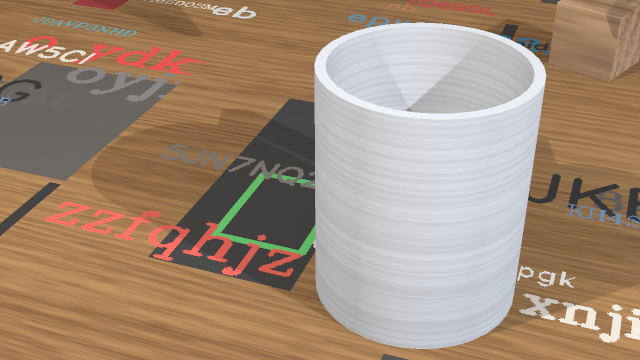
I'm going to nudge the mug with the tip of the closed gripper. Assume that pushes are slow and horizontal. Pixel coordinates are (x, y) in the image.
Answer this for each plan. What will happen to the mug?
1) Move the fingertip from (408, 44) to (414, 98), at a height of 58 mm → It slides along with almost no turn.
